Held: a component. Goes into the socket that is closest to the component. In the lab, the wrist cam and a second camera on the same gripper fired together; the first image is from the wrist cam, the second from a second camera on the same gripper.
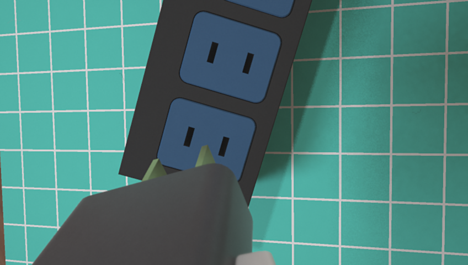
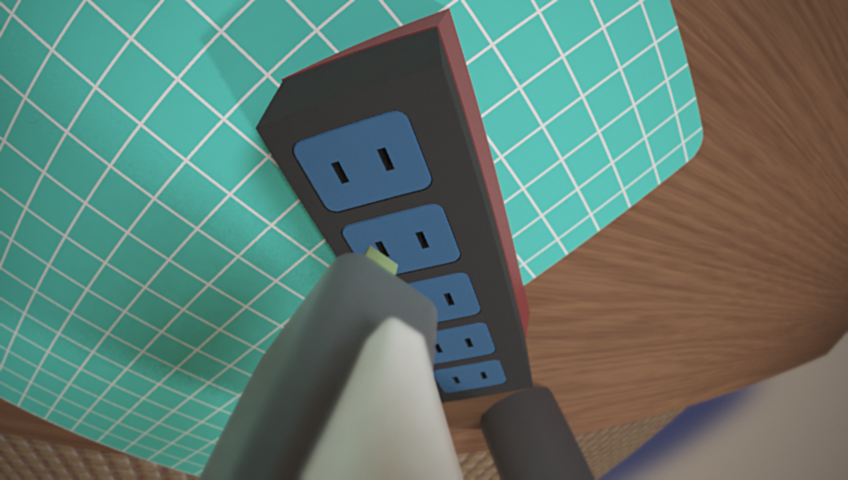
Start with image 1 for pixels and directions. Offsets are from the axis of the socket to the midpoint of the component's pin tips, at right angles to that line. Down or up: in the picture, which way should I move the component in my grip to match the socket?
down

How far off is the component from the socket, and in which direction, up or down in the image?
1 mm up

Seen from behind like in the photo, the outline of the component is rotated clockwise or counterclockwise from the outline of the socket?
counterclockwise

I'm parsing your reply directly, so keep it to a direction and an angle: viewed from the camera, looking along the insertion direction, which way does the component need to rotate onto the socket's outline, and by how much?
clockwise 35°

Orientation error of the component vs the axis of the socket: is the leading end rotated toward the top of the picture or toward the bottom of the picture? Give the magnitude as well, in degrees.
Up, 18°

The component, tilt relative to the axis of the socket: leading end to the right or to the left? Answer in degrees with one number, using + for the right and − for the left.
6

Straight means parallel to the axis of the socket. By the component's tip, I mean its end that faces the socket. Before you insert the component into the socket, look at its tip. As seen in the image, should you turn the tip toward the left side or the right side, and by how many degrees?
The left side, 6 degrees

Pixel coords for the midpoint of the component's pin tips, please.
(185, 162)

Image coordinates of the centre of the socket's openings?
(206, 141)

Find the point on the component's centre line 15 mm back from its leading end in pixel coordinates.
(170, 200)

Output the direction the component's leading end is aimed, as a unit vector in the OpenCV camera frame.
[0.07, -0.44, 0.90]

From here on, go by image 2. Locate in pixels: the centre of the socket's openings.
(362, 166)

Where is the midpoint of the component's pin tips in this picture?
(363, 279)

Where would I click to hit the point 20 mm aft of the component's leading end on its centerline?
(338, 346)

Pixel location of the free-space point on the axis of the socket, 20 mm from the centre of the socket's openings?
(354, 218)

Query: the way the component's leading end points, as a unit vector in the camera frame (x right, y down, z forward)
[0.07, -0.44, 0.90]

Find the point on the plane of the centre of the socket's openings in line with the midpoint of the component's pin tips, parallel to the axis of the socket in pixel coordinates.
(376, 162)

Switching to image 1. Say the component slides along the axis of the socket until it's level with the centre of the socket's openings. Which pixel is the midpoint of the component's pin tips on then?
(196, 138)

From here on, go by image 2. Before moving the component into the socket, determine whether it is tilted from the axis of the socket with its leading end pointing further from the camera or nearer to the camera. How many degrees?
Further, 18°

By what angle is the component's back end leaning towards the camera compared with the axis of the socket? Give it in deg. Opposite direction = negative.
18
